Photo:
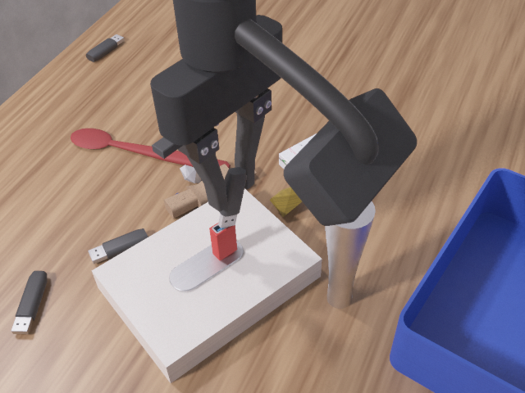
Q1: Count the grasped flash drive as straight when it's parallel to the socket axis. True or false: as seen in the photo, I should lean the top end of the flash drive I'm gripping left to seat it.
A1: True

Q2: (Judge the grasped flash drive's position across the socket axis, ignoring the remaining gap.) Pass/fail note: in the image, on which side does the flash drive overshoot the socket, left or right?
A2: Right

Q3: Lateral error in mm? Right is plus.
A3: 3.3 mm

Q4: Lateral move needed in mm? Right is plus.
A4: -3.3 mm

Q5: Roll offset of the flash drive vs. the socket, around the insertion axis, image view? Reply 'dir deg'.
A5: cw 9

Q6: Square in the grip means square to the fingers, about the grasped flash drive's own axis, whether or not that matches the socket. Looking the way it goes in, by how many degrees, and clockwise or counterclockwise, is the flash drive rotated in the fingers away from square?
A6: It's rotated 19° clockwise away from square.

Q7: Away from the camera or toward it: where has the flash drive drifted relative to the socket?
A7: Toward it

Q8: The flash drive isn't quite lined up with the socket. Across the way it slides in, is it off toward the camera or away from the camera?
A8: toward

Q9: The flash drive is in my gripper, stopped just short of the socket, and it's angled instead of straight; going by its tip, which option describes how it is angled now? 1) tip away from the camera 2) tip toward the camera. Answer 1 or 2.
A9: 2
